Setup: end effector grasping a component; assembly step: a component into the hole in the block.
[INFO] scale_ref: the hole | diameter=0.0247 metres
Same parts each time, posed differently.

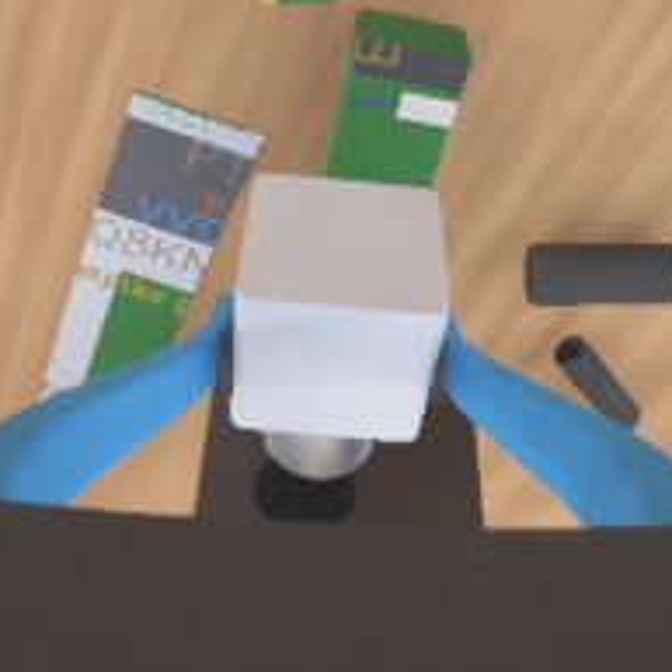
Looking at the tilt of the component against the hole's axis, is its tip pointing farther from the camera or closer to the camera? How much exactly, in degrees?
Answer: 1° closer
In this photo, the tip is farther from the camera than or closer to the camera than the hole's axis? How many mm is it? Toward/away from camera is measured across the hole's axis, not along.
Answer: 6.5 mm closer
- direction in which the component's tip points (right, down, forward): [-0.09, 0.75, 0.66]

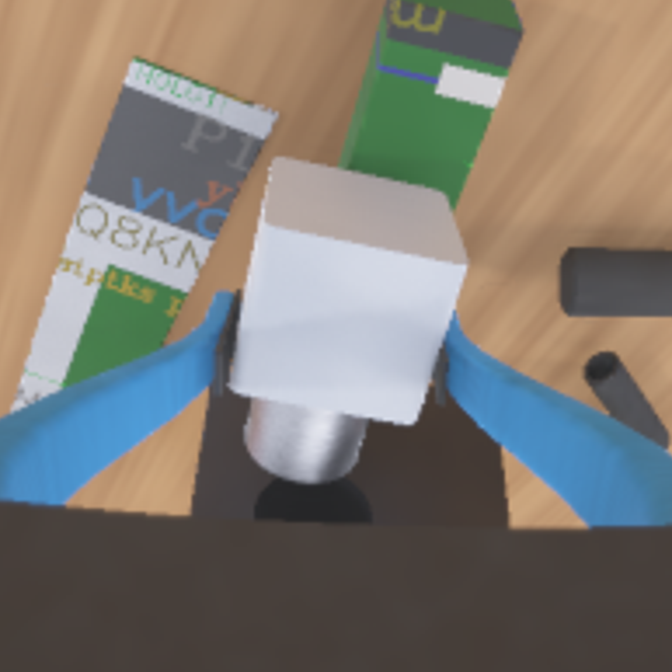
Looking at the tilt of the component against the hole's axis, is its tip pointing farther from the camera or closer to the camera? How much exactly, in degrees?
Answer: 15° closer
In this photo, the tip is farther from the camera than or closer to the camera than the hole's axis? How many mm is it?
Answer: 5.9 mm farther
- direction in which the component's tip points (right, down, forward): [-0.22, 0.88, 0.43]
